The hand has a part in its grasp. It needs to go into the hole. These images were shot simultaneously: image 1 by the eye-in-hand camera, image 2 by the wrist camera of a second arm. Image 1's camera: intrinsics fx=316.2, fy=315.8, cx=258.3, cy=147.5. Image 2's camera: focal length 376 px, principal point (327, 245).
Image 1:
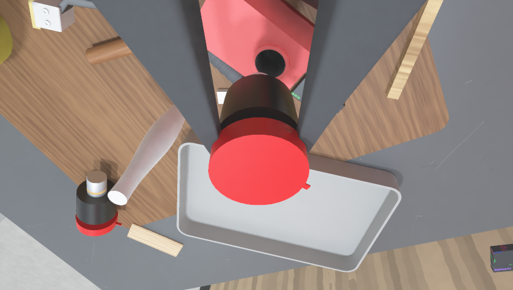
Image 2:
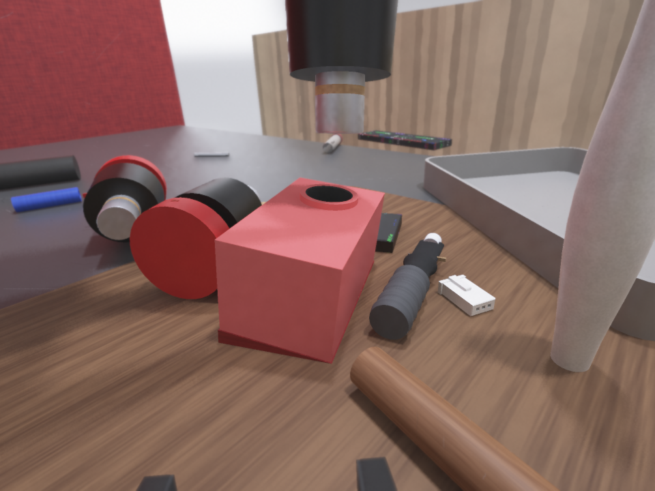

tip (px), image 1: (258, 85)
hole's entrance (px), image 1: (270, 64)
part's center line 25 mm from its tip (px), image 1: (258, 108)
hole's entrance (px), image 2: (329, 193)
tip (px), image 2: (339, 133)
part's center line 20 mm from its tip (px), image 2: (340, 81)
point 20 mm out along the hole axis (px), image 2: (333, 149)
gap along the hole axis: 27.1 mm
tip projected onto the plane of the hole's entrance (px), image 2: (333, 194)
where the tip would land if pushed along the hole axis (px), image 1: (267, 65)

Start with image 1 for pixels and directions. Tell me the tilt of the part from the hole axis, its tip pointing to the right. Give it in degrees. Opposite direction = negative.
-11.6

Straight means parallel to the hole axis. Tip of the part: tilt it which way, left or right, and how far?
11.6° to the right

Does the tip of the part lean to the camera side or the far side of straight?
It leans to the far side, by 5.3°.

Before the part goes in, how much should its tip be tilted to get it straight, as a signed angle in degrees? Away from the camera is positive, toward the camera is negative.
-5.3°

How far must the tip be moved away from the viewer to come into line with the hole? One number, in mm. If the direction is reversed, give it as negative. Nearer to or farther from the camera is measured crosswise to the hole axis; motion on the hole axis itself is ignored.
-1.9

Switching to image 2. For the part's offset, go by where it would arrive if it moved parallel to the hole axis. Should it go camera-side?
No.
